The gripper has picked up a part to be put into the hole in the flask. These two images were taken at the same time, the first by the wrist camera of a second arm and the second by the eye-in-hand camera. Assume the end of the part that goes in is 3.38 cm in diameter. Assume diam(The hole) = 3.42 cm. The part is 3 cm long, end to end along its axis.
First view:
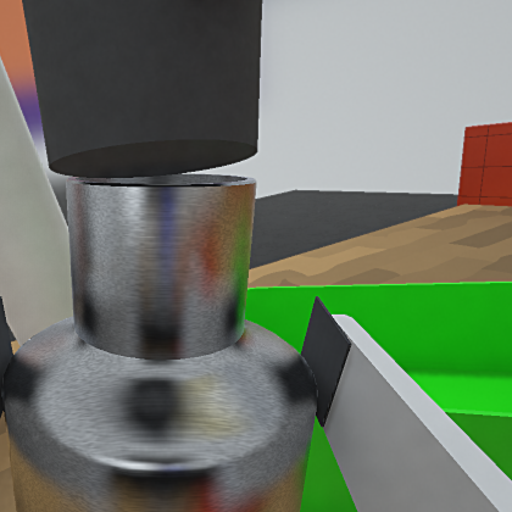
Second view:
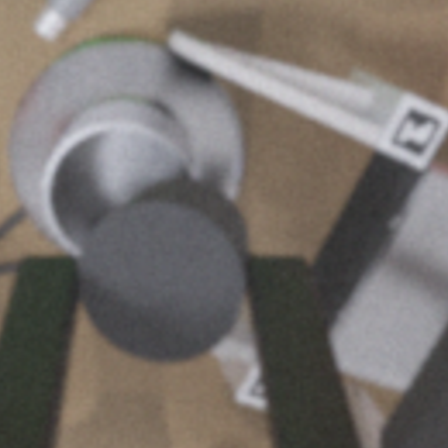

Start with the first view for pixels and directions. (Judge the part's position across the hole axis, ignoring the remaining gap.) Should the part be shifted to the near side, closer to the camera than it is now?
No
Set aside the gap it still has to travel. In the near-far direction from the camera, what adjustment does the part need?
Move it farther from the camera.
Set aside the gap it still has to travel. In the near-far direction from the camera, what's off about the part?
It's too near the camera.
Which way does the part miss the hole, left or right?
left
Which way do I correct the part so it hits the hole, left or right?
right
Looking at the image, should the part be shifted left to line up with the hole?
No
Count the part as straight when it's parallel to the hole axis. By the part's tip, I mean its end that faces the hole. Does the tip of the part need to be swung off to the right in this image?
No.
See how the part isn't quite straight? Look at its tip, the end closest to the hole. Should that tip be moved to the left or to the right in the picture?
Left
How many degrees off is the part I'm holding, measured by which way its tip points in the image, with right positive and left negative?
5°
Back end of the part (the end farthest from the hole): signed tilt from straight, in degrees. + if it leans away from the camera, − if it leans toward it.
10°
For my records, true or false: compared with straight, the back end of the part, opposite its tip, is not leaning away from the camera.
False
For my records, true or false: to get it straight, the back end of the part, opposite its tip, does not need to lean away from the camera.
True
